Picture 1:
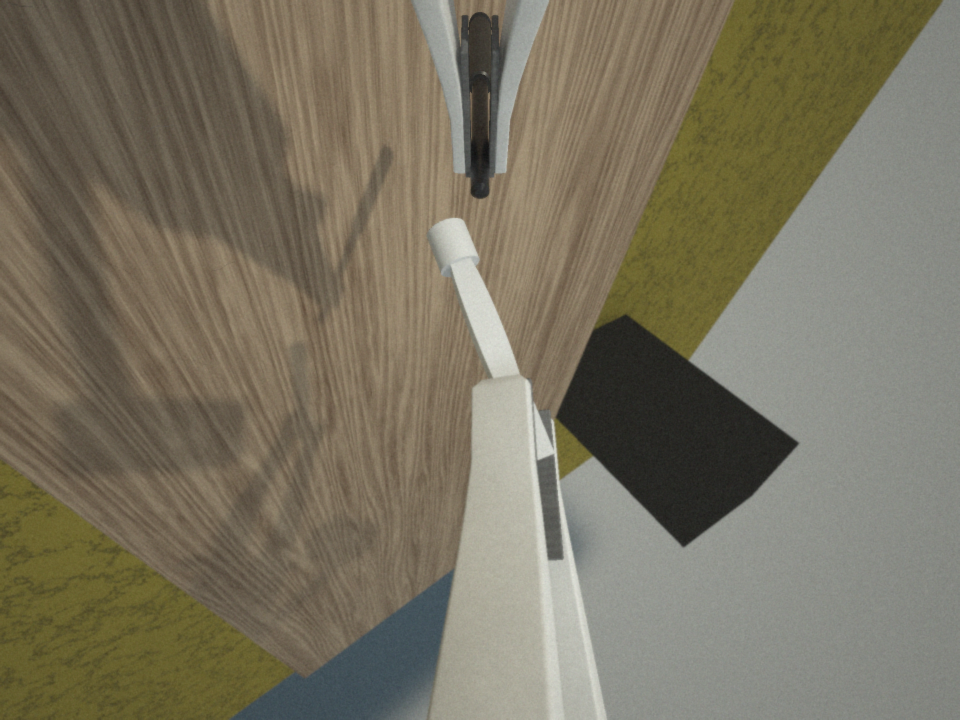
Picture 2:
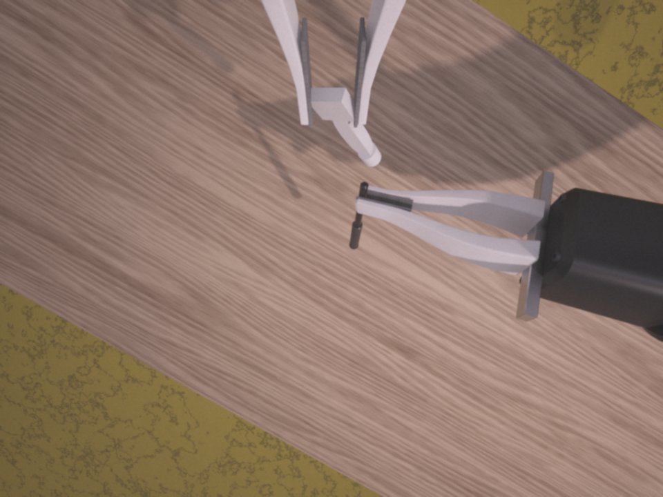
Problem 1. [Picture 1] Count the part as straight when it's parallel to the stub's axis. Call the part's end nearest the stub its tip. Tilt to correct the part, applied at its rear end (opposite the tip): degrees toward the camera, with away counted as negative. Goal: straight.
19°
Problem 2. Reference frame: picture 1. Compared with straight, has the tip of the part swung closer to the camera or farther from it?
closer
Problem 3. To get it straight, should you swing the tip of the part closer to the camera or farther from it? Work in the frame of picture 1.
farther
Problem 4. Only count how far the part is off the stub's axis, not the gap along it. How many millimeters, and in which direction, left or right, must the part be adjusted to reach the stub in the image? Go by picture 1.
8.5 mm, right
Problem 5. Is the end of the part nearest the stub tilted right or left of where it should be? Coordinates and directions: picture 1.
left
